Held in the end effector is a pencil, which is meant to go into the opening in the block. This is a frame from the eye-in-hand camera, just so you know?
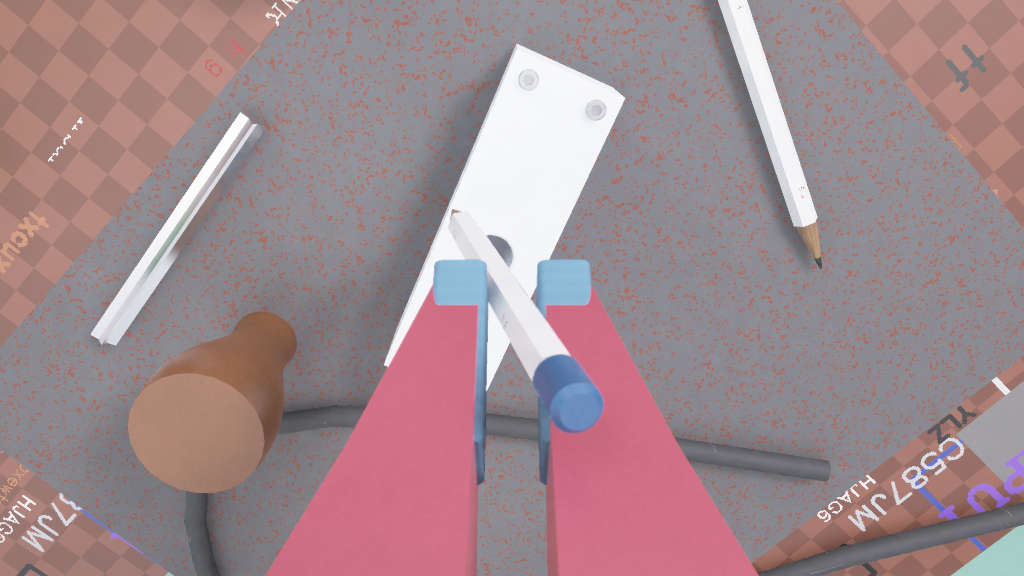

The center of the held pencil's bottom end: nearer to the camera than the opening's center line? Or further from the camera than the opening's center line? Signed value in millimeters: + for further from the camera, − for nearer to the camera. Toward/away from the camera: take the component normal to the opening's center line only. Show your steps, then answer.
Leading end at (452, 210), opening at (490, 257)
Gap along the axis ≈ 5.5 mm
Pushed straight in, it lands at (454, 205)
Its miss has a component of 44.7 px nearer to the camera
Scale that way ≈ 3.68 px/mm
Offset = 44.7 / 3.68 = 12.1 mm
Answer: -12.1
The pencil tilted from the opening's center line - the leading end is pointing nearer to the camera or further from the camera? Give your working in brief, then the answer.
Leading end at (452, 210)
50 mm back along its center line: (488, 267)
If it were straight, that would be at (435, 271)
The difference has a component of 11.6 px nearer to the camera
At about 4.85 px/mm, that's 11.6 / 4.85 = 2.4 mm
Its back end leans asin(2.4 / 50) = 3° that way, so its leading end points further from the camera
Answer: Further
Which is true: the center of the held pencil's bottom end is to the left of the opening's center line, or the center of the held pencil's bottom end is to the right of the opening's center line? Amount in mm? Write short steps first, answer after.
Leading end at (452, 210), opening at (490, 257)
Gap along the axis ≈ 5.5 mm
Pushed straight in, it lands at (454, 205)
Its miss has a component of 44.7 px to the left
Scale that way ≈ 3.82 px/mm
Offset = 44.7 / 3.82 = 11.7 mm
Answer: 11.7 mm left
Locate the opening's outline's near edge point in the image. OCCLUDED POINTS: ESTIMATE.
(494, 235)
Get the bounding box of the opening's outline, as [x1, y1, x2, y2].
[468, 235, 512, 278]
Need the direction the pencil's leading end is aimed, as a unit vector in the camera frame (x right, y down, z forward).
[-0.21, -0.31, 0.93]
